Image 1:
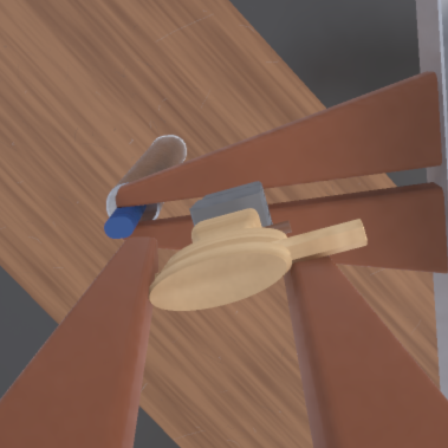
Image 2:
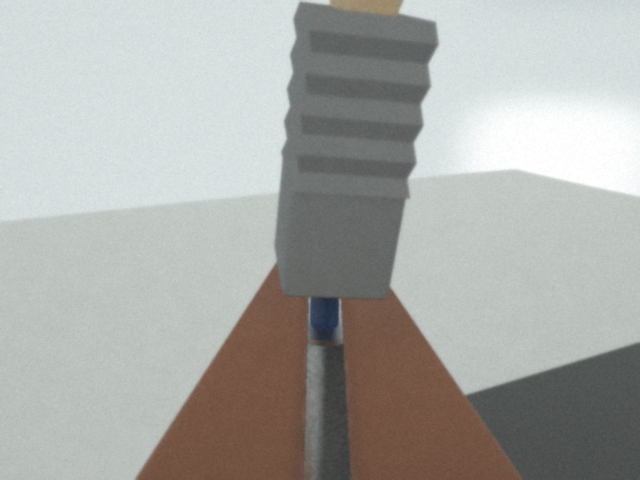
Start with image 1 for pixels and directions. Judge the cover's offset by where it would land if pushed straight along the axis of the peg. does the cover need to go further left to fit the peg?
yes
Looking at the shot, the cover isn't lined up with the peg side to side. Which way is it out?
Right
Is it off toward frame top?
Yes
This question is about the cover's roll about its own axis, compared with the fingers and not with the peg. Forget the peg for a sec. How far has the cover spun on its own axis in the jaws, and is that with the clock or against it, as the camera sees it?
16 degrees against the clock
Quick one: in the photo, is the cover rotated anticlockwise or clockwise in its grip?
It's rotated anticlockwise in its grip.
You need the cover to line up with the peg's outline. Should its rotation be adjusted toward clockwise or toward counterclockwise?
It should be adjusted toward clockwise.
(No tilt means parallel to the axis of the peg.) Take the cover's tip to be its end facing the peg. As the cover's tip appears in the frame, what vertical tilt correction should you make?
Tip tilted up
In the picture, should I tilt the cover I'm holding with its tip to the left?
Yes
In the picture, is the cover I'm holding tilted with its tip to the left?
No
